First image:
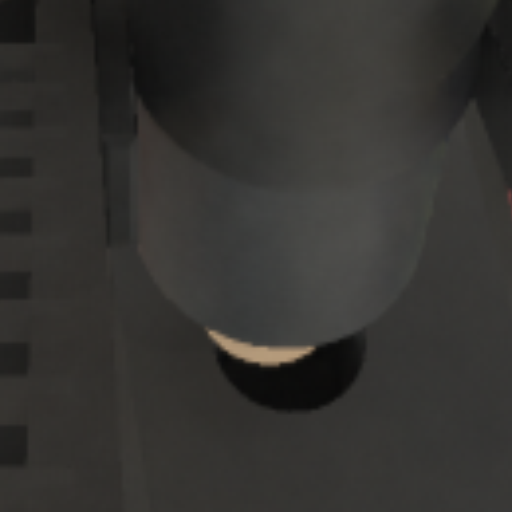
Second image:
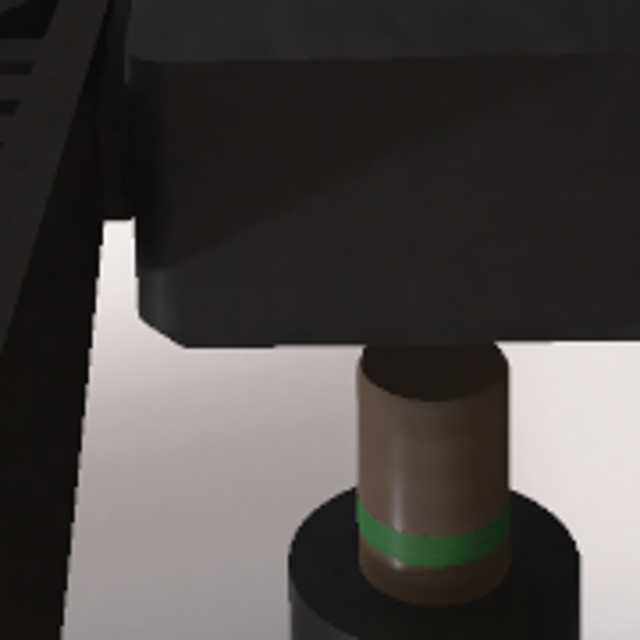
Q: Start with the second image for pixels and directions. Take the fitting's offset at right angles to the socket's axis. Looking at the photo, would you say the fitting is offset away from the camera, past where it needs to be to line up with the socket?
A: No
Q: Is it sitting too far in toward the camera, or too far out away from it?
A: Too far in toward the camera
